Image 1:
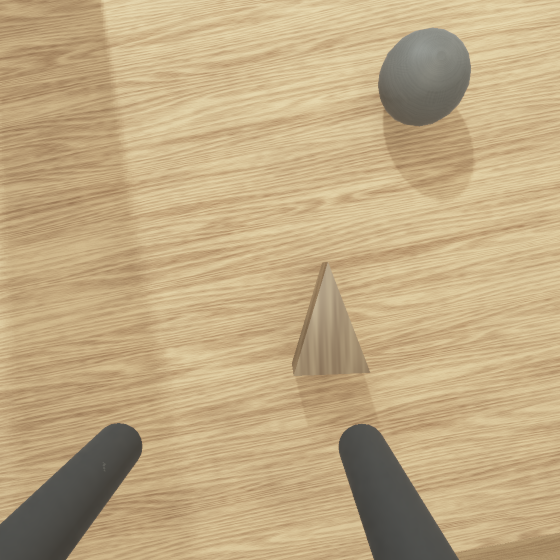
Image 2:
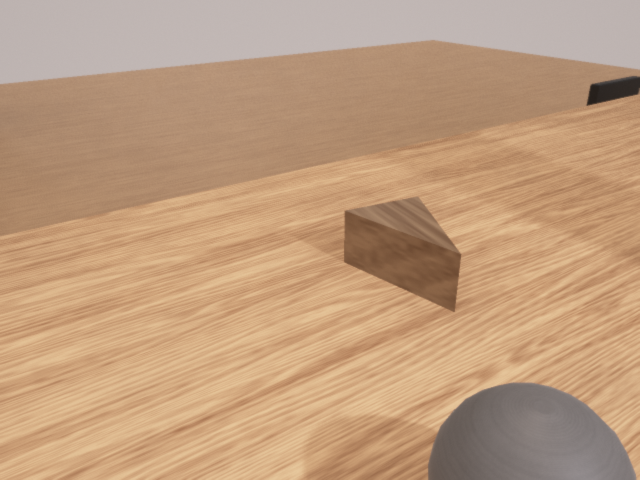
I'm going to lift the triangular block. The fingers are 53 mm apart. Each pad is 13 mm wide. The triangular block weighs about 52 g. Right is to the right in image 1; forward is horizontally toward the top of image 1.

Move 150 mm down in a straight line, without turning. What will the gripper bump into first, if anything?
Nothing
